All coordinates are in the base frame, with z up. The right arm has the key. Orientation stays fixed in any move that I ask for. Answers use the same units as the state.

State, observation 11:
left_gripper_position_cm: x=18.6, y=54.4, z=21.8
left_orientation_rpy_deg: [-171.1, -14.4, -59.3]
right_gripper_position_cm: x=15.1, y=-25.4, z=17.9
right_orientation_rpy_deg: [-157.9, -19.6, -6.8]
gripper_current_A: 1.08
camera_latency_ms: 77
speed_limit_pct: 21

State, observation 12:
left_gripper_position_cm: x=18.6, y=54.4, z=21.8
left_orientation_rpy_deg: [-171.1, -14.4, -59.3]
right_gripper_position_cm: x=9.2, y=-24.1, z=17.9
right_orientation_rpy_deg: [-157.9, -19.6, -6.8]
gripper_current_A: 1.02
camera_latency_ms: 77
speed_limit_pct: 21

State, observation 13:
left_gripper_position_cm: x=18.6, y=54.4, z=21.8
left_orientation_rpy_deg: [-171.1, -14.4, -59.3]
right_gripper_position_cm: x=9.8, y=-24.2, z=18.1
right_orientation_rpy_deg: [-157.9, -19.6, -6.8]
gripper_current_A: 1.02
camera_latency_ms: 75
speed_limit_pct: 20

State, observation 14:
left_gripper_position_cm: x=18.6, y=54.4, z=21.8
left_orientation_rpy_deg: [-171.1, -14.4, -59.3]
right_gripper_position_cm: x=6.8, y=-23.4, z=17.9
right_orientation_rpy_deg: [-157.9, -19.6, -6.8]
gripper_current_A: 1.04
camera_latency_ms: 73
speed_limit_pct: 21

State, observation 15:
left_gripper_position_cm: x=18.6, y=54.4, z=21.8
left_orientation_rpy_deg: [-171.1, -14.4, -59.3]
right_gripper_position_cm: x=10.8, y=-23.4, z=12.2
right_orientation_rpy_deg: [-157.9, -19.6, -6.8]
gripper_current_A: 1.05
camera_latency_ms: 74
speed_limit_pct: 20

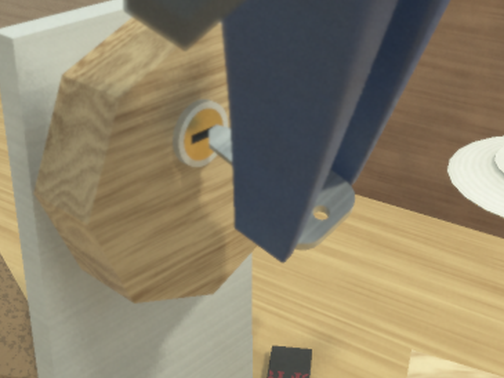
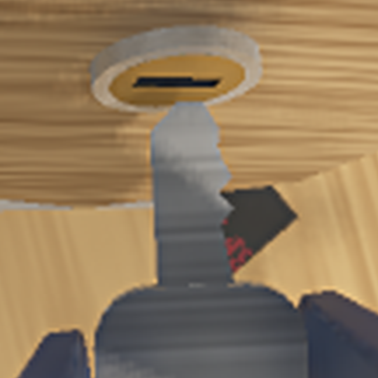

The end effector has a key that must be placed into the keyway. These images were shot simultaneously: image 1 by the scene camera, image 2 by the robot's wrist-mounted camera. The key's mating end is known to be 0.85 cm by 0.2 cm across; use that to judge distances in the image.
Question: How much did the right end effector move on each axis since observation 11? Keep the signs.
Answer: x=-4.3, y=2.0, z=-5.7
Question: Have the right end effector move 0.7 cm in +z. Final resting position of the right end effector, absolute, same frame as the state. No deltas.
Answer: x=10.8, y=-23.4, z=12.9
